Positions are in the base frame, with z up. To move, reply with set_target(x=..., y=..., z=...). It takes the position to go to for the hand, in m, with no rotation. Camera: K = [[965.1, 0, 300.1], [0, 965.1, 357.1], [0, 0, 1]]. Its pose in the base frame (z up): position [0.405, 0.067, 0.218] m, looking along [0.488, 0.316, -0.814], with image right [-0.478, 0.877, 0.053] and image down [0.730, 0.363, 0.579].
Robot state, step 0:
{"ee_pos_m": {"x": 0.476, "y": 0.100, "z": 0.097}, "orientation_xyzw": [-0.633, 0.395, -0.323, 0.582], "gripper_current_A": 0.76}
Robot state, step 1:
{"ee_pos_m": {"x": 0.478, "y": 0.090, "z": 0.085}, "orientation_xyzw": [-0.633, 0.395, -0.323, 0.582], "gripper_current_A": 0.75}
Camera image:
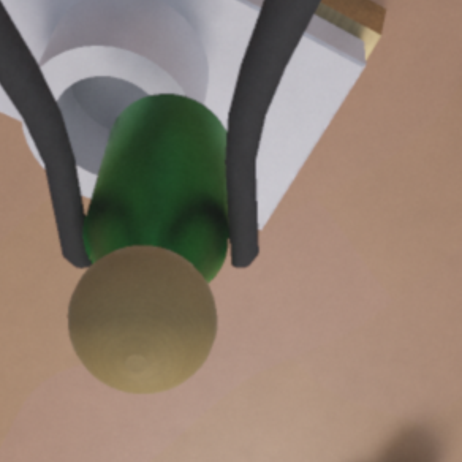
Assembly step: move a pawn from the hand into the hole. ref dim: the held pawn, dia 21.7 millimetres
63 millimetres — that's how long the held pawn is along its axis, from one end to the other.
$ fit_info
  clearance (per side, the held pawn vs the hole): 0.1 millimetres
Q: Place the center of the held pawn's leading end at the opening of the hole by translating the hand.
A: set_target(x=0.486, y=0.080, z=0.069)

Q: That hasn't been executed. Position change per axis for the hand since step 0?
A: {"x": 0.002, "y": -0.010, "z": -0.012}
